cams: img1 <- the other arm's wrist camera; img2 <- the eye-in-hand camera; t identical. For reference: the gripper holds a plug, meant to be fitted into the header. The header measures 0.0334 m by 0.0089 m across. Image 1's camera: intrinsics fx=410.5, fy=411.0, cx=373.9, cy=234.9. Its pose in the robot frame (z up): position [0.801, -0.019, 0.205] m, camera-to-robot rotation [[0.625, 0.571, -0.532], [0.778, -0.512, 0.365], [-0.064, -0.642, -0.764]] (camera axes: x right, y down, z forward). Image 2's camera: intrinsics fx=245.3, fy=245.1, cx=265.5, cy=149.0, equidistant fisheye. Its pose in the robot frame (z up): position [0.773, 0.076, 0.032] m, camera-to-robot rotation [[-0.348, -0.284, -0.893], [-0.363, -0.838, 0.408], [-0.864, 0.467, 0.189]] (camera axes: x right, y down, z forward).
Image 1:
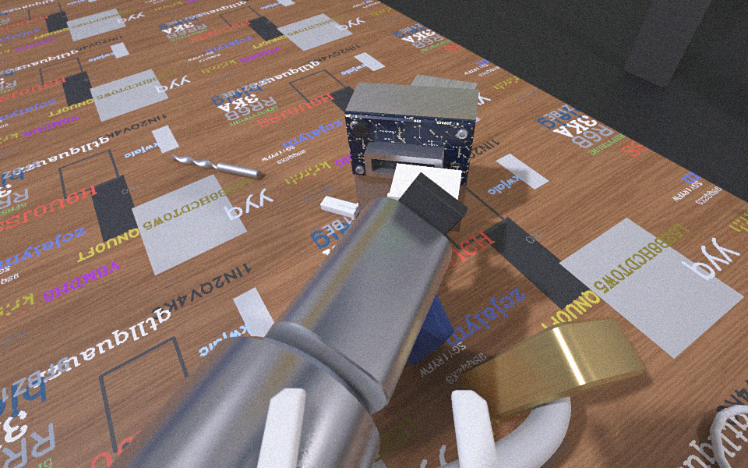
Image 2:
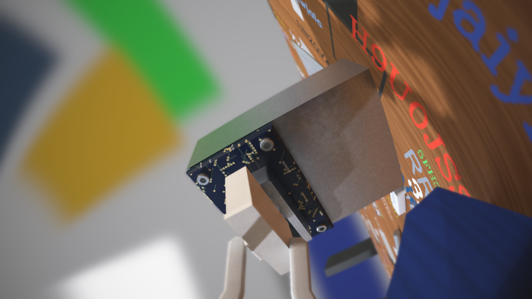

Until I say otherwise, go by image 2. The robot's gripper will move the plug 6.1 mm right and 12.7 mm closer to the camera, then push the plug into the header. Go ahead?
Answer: No. That move goes the wrong way. Swing the plug's tail end 5° left and 2° farther from the camera, pivoting on its leading end. Shift the plug 6.1 mm right and 12.7 mm farther from the camera. Then guide it straight in.
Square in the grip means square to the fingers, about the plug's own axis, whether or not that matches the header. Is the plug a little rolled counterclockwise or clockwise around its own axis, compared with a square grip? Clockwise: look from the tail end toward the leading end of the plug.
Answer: Counterclockwise
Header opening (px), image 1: [402, 168]
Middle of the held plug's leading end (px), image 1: [428, 172]
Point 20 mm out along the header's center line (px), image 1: [395, 194]
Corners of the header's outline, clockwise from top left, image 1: [370, 158], [434, 164], [433, 177], [372, 171]
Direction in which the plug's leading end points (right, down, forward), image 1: [0.22, -0.82, 0.54]
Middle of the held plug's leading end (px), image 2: [259, 202]
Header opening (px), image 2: [276, 221]
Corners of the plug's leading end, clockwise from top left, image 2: [225, 177], [245, 165], [287, 222], [270, 231]
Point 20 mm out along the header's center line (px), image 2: [281, 259]
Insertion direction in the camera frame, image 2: [-0.07, -0.48, 0.88]
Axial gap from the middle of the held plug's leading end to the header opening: 1.3 mm
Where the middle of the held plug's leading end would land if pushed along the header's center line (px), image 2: [258, 199]
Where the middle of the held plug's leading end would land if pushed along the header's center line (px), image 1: [429, 170]
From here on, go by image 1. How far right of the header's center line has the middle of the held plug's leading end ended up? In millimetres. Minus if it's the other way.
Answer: 13.9
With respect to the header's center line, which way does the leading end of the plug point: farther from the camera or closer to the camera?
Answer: Closer
